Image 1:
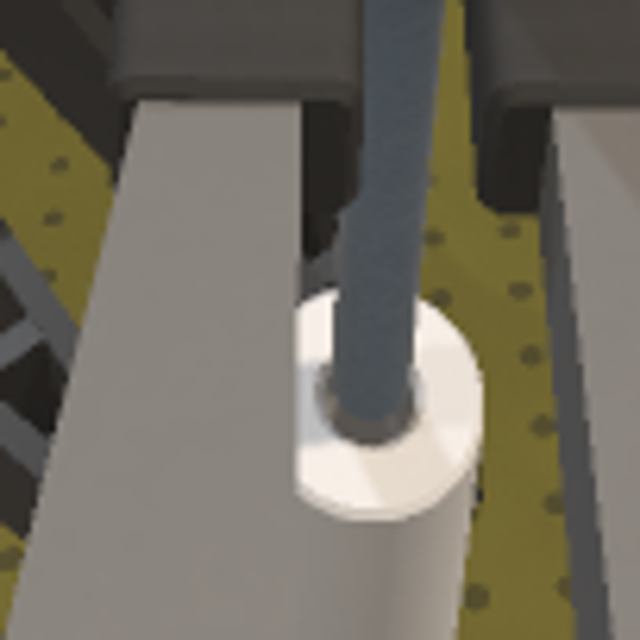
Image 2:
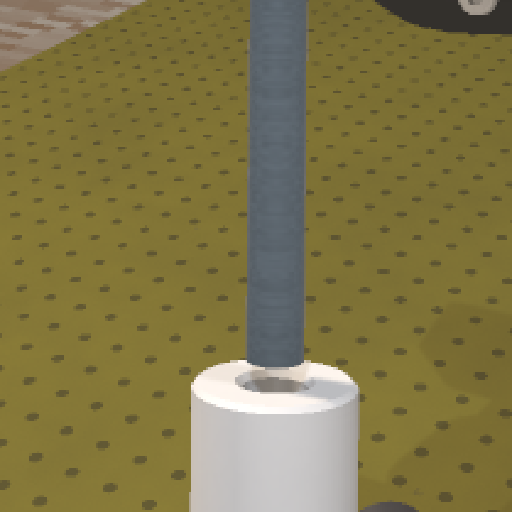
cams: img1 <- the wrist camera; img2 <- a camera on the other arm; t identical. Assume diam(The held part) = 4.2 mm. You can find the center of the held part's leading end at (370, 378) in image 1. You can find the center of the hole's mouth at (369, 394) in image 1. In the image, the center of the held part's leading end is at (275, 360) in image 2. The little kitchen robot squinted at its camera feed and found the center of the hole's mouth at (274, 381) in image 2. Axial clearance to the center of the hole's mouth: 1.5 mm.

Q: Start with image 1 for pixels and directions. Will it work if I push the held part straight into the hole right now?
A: Yes. It's lined up and straight, so slide it straight in.
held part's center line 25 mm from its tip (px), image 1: (391, 84)
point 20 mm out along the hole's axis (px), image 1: (385, 169)
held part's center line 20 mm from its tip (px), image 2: (277, 83)
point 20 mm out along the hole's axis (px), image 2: (277, 103)
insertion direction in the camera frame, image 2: [-0.01, 1.00, -0.01]
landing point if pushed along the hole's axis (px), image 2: (274, 381)
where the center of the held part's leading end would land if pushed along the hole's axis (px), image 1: (369, 394)
